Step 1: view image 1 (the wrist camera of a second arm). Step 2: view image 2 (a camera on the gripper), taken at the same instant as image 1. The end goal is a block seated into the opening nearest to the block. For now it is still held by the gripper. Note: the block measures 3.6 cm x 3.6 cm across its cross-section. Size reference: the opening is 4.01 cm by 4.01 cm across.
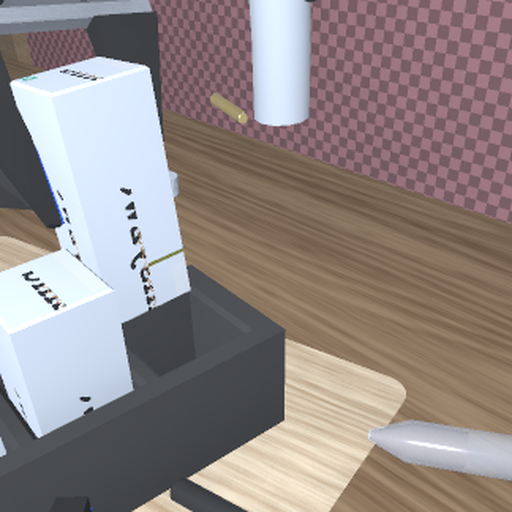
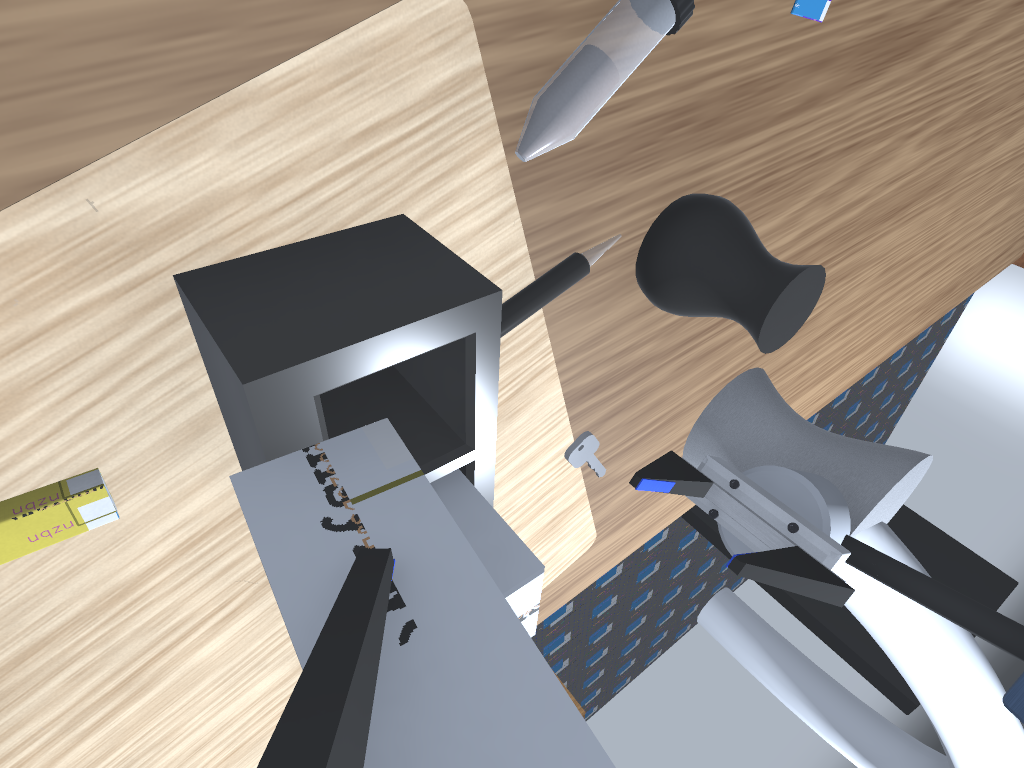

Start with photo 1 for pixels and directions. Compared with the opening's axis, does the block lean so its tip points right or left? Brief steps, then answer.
Tip at [132, 293]
50 mm back along its center line: [104, 181]
If it were straight, that would be at [113, 182]
The difference has a component of 9.6 px left
At about 2.69 px/mm, that's 9.6 / 2.69 = 3.6 mm
Its tail end leans asin(3.6 / 50) = 4° that way, so its tip points right
=> Right

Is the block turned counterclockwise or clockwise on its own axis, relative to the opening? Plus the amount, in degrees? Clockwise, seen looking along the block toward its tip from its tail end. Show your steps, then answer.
Across its tip, its midline runs from [96, 310] to [166, 278]
Matched to the opening, that would run from [96, 310] to [166, 278]
So it's rolled about 0°
=> 0°

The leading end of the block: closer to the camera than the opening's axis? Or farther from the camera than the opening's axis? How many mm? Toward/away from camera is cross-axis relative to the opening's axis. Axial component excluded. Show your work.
Photo 1: tip at [132, 293], opening at [175, 326]
Photo 2: tip at [322, 492], opening at [406, 427]
Let g be the gap along the axis, d the offset away from photo 1's camera, and s the offset to the right in photo 1
s ≈ -15.6 mm
In photo 1 it looks 15.8 mm out along the axis: 0.81 g + 0.59 d + 0.02 s = 15.8
In photo 2 it looks -1.1 mm out along the axis: 0.77 g - 0.5 d - 0.4 s = -1.1
Solving: g = 4.3 mm, d = 21.4 mm
=> Farther, 21.4 mm

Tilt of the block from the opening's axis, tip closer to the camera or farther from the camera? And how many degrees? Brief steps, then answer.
If it were straight, the block would be seen about 57° from end-on
It's seen about 60° from end-on
Its tail end leans 60 - 57 = 3° farther from the camera, so its tip points closer to the camera
=> Closer, 3°

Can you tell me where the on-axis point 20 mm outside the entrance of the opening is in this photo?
[170, 284]

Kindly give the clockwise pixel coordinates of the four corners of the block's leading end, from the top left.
[78, 295], [146, 265], [187, 292], [116, 326]

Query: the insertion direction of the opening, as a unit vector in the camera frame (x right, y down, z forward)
[0.06, 0.78, 0.62]

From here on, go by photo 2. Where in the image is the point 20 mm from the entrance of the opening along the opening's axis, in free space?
[447, 474]

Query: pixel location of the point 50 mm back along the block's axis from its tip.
[411, 671]

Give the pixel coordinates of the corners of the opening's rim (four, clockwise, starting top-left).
[323, 399], [469, 340], [469, 447], [345, 509]

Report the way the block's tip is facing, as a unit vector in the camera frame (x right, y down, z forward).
[-0.53, -0.60, 0.60]

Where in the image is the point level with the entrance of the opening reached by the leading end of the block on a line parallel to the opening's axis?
[314, 480]

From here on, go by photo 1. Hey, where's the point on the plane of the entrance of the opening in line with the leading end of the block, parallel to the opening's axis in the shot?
[133, 302]
